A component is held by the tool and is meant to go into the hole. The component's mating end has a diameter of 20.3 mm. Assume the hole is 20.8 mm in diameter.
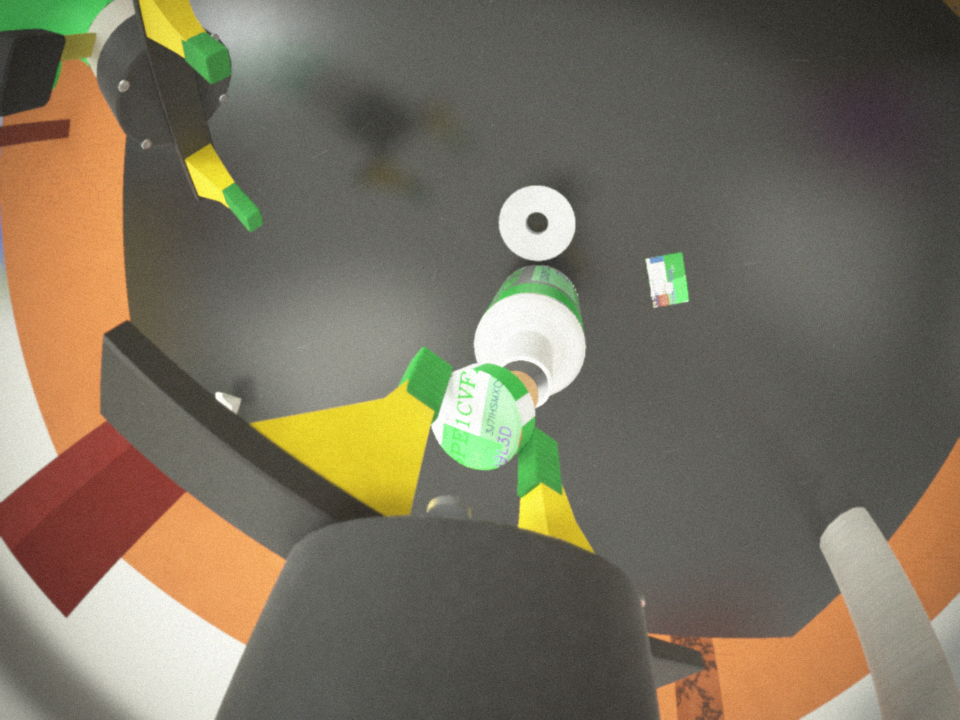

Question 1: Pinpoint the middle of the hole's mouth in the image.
(521, 384)

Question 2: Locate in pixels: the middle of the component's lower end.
(516, 393)

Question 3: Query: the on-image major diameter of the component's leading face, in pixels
47

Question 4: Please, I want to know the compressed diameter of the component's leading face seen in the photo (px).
41

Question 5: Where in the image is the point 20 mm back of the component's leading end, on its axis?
(488, 411)

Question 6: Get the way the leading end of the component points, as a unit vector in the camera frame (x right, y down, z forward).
[0.48, -0.18, 0.86]

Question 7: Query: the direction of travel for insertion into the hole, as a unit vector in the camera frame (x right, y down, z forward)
[0.19, -0.40, 0.90]

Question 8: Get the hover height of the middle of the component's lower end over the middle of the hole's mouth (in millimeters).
22.8

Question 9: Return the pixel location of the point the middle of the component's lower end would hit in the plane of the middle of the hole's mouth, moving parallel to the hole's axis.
(523, 365)

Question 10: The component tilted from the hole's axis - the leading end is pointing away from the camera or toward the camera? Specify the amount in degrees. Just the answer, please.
8.1 degrees away

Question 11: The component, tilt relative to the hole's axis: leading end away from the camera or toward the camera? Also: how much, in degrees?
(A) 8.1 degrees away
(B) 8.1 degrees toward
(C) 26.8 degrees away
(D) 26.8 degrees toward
A

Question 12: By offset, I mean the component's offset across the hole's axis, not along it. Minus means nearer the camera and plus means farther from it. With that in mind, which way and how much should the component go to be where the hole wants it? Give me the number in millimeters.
+8.1 mm

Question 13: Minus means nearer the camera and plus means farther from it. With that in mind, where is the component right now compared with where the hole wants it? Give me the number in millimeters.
-8.1 mm

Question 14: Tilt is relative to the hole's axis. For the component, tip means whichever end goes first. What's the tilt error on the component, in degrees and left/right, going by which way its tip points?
19.3° right

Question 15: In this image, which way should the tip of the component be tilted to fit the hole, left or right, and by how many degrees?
Left, 19.3 degrees
